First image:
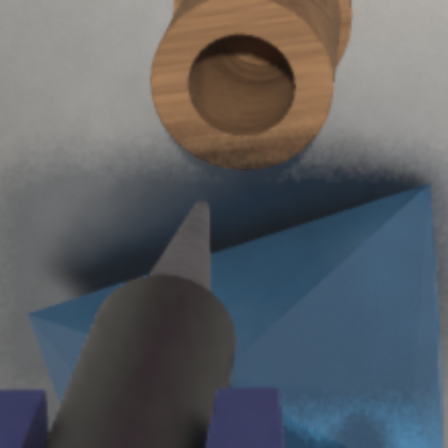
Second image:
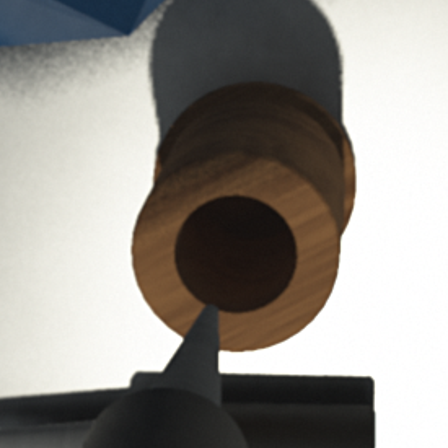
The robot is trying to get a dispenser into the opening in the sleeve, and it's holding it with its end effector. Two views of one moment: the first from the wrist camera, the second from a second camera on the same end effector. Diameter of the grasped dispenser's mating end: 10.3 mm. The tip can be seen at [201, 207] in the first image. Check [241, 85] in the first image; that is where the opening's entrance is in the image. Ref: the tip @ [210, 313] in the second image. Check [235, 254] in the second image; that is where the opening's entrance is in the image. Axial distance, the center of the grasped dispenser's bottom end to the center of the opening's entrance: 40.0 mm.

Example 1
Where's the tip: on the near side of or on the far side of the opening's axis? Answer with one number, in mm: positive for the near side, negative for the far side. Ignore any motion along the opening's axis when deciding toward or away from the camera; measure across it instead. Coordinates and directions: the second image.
4.5
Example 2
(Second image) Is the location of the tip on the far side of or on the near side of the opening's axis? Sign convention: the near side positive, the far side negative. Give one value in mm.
4.5
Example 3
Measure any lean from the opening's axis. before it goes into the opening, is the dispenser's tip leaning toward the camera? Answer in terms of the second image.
yes
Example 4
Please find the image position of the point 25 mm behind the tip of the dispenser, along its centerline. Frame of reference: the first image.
[180, 283]
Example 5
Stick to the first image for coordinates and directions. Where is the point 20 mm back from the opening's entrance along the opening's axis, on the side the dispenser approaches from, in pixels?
[228, 127]
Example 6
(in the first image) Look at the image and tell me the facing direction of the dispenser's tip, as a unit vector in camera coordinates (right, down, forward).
[-0.02, -0.27, 0.96]
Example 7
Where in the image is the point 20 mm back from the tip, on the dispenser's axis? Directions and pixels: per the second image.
[190, 380]
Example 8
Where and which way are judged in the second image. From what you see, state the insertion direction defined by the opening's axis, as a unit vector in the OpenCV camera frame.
[-0.03, -0.23, 0.97]
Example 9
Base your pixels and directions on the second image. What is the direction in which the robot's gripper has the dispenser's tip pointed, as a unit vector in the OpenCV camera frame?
[-0.02, -0.27, 0.96]
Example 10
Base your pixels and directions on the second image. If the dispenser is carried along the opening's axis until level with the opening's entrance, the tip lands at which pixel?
[236, 223]
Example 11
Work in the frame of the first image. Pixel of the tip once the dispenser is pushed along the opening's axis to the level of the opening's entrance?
[232, 110]
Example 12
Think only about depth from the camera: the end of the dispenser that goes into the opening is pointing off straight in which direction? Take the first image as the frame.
Away from the camera
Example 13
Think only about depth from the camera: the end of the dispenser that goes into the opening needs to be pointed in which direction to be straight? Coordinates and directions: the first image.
Toward the camera
